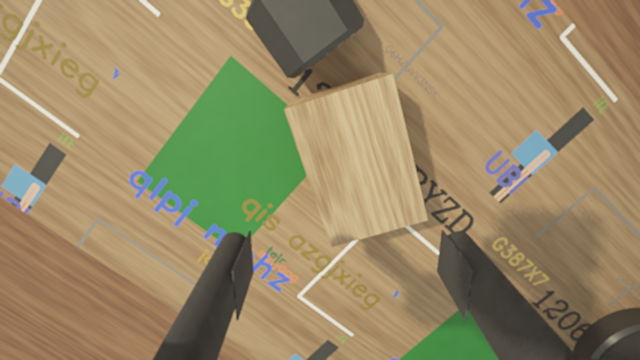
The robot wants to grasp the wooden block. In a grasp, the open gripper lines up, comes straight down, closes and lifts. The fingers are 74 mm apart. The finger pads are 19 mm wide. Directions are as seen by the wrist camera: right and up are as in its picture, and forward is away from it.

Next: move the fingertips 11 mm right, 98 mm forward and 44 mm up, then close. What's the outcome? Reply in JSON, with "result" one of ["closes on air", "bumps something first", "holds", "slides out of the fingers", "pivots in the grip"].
{"result": "bumps something first"}

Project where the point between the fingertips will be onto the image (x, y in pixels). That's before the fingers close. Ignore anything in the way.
(350, 157)

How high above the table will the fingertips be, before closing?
13 mm

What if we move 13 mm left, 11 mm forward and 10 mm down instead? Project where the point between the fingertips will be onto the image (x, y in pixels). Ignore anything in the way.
(312, 269)

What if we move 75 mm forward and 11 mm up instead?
(336, 207)

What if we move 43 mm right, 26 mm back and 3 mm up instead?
(486, 259)

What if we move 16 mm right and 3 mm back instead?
(386, 253)

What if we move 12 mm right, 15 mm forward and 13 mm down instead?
(371, 274)

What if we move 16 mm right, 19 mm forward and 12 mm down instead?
(378, 268)

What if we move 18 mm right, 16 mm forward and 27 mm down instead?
(384, 304)

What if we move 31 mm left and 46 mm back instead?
(240, 288)
